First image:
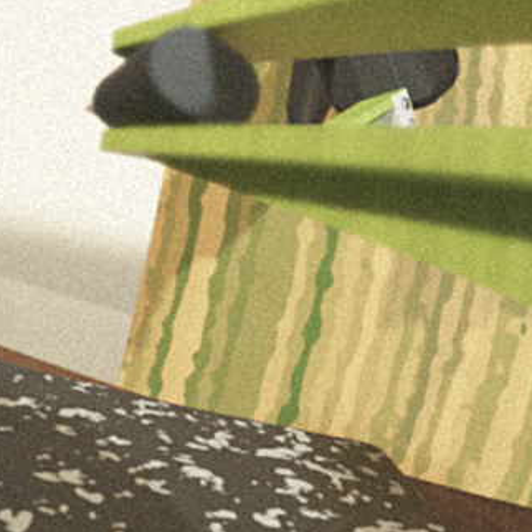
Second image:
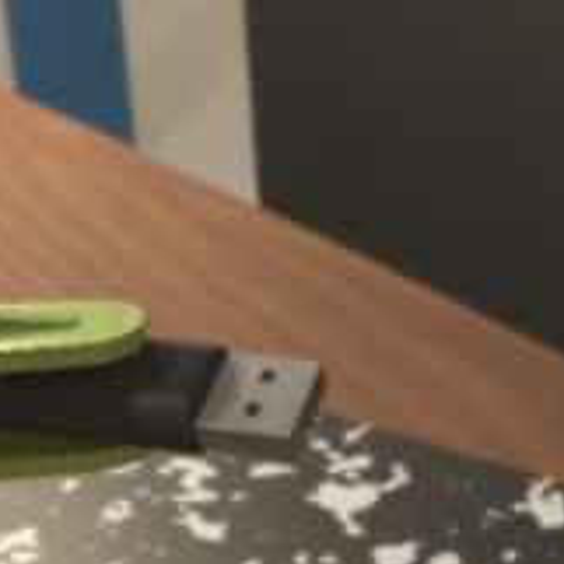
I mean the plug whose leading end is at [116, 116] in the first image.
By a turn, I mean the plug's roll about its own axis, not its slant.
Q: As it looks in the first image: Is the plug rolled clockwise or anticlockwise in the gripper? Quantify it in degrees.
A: 22.5° clockwise
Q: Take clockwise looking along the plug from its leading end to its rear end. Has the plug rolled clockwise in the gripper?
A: no
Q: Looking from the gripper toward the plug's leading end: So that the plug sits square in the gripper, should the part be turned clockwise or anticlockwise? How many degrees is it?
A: 22.5° anticlockwise
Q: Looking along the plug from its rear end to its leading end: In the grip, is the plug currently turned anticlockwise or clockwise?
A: clockwise
